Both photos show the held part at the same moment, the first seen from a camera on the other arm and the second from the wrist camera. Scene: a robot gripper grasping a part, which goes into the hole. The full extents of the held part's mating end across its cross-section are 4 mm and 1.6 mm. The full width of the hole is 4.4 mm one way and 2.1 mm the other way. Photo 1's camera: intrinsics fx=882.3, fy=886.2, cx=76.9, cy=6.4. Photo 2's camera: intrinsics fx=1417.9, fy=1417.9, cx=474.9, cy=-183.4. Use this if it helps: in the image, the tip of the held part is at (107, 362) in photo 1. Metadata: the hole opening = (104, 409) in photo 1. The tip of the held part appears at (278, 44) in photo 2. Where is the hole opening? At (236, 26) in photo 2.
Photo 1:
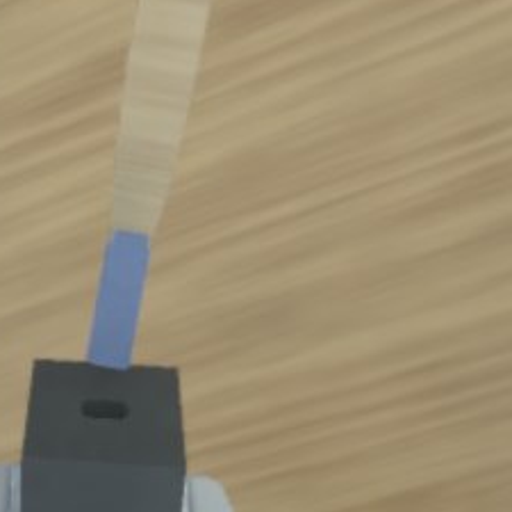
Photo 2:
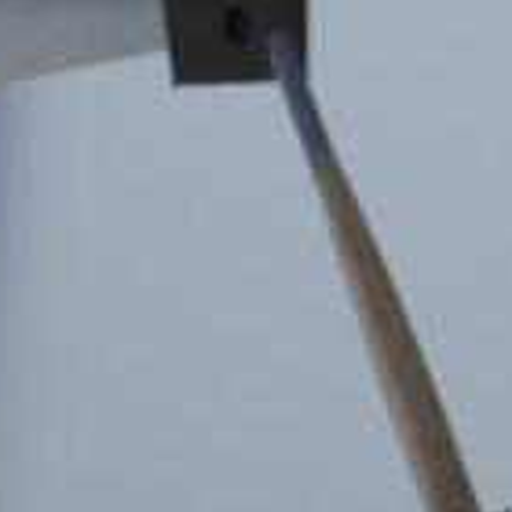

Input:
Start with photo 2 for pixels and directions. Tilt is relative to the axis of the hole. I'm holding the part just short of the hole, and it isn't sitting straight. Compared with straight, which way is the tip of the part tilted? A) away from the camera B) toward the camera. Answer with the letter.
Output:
B

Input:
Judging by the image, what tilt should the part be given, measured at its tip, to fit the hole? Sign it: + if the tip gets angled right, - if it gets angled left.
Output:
17°

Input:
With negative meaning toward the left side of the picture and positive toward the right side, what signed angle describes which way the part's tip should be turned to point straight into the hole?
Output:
+17°
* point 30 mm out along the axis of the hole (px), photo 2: (221, 369)
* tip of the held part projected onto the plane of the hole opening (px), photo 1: (106, 380)
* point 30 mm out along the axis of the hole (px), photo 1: (123, 100)
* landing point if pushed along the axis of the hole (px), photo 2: (279, 25)

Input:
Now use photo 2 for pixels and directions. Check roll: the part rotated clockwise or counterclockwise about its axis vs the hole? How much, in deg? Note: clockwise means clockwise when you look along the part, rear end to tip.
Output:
0°
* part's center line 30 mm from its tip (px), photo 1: (166, 36)
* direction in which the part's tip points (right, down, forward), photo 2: [-0.38, -0.67, 0.64]
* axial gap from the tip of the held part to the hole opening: 2.0 mm
